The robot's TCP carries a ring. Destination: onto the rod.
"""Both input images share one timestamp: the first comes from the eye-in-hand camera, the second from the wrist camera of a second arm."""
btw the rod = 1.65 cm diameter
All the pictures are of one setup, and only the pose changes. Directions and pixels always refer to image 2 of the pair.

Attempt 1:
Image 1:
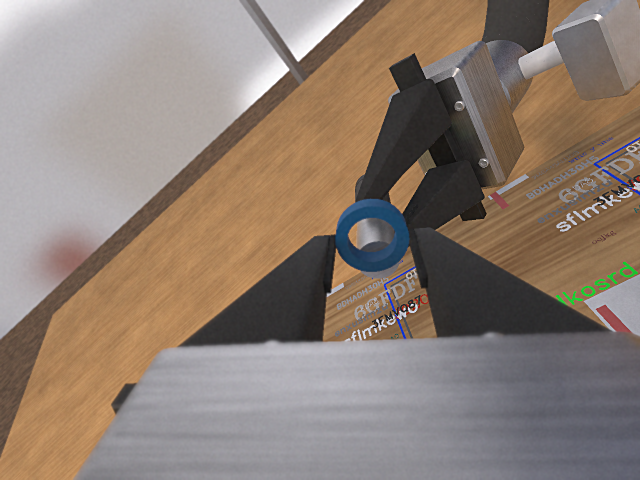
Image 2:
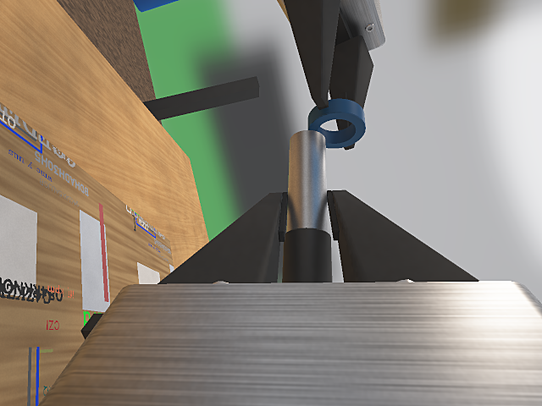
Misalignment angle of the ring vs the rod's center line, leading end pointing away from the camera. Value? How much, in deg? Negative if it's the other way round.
0.0
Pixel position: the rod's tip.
(307, 141)
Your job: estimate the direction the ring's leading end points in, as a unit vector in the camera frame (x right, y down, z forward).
[-0.05, 0.90, -0.43]

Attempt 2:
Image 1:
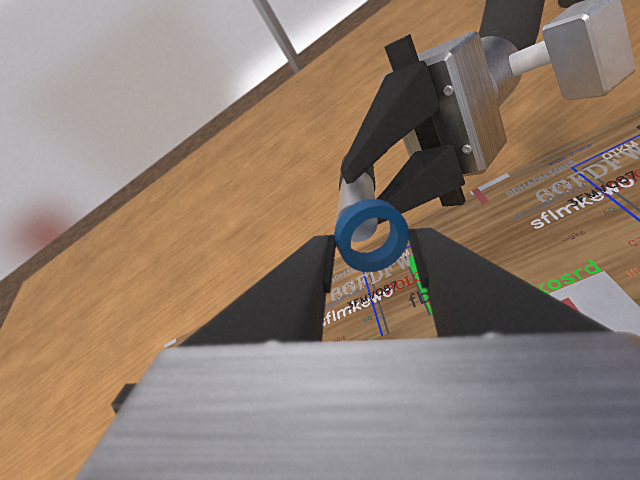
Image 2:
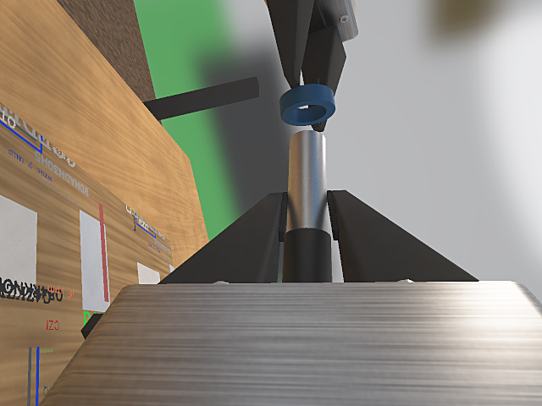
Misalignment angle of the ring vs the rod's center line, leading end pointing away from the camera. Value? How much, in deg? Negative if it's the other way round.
+15.2
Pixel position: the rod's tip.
(307, 141)
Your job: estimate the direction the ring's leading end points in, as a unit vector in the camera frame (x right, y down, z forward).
[0.10, 0.98, -0.19]

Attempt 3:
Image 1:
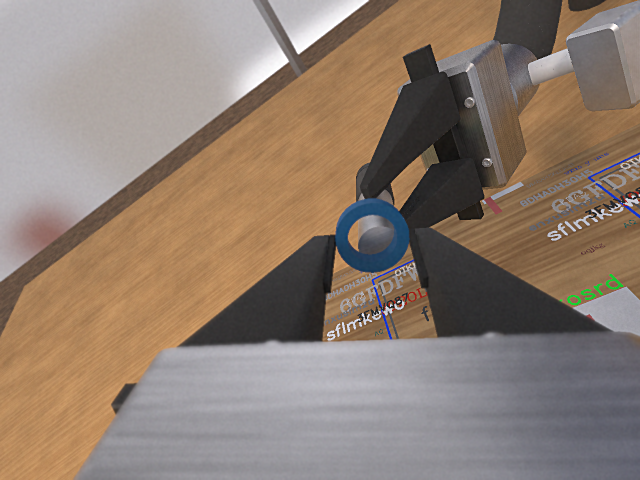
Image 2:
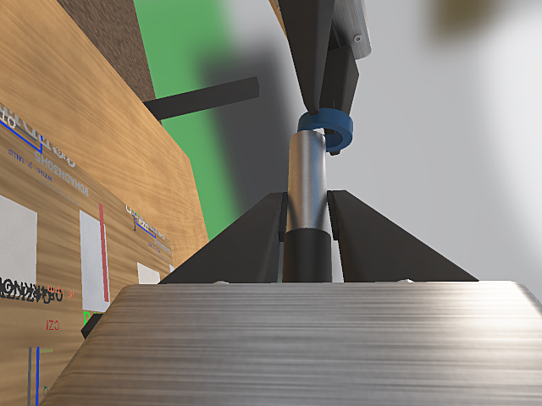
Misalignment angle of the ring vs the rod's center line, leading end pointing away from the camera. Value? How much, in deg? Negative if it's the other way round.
+6.0
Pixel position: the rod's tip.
(307, 141)
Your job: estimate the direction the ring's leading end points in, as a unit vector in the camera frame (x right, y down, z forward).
[-0.13, 0.94, -0.32]

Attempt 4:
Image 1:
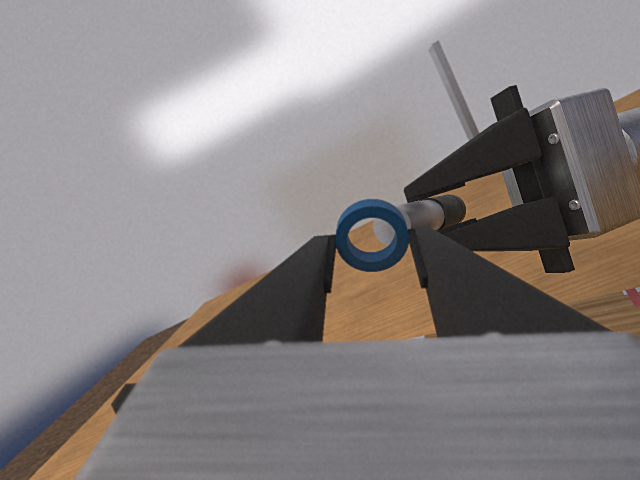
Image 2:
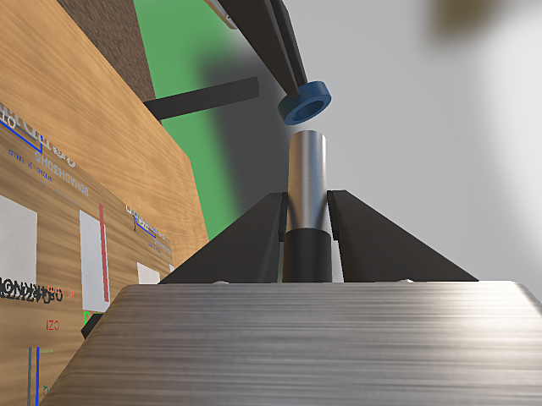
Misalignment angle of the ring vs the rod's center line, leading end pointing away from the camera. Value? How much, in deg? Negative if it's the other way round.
+20.6
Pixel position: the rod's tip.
(307, 141)
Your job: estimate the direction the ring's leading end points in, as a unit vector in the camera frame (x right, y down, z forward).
[0.42, 0.90, -0.13]
